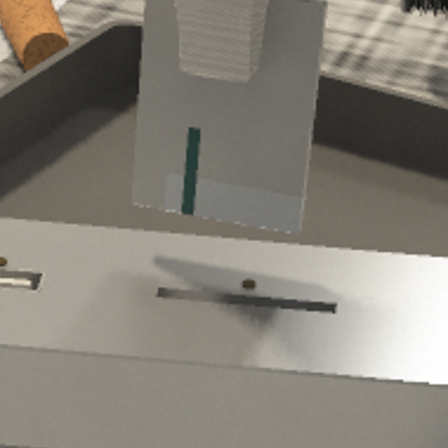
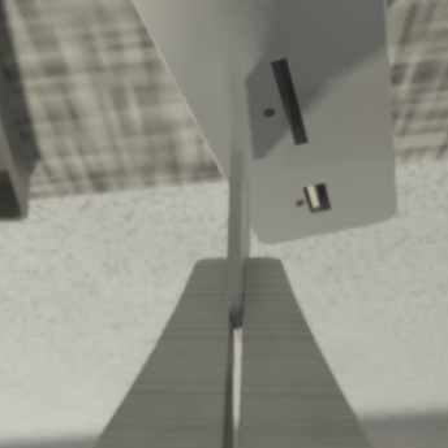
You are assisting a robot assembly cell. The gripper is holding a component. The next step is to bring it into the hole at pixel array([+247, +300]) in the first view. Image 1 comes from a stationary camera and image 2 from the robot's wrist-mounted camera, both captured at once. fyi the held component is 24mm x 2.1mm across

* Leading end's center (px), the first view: (215, 217)
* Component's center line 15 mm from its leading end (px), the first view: (225, 112)
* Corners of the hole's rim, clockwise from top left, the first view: (158, 287), (336, 303), (336, 313), (156, 297)
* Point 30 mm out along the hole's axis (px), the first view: (261, 93)
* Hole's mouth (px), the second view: (291, 106)
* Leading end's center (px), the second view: (242, 165)
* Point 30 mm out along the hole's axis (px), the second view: (312, 251)
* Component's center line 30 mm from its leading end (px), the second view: (238, 309)
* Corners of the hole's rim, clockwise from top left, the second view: (270, 62), (286, 57), (308, 142), (295, 145)
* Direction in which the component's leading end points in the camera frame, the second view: [0.05, -0.93, 0.36]
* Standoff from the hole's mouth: 6 mm
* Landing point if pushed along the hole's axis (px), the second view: (239, 138)
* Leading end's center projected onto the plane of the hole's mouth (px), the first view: (213, 257)
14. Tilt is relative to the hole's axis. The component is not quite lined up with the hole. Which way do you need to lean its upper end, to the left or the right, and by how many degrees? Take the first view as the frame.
To the left, 2°
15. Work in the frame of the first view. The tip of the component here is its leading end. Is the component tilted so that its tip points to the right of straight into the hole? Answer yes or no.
no
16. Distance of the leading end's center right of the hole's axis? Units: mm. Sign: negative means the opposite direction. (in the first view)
-5
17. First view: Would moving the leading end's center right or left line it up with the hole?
Right
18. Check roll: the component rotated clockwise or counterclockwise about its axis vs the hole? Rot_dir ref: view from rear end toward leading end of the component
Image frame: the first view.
Clockwise
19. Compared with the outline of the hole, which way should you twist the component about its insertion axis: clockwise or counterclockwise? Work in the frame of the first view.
Twist it counterclockwise.
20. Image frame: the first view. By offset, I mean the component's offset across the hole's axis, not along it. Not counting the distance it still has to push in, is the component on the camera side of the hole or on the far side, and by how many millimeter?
On the far side, 11 mm.
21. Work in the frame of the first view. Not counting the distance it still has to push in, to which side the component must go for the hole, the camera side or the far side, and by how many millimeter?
To the camera side, 11 mm.
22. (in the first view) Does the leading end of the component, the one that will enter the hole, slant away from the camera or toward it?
toward
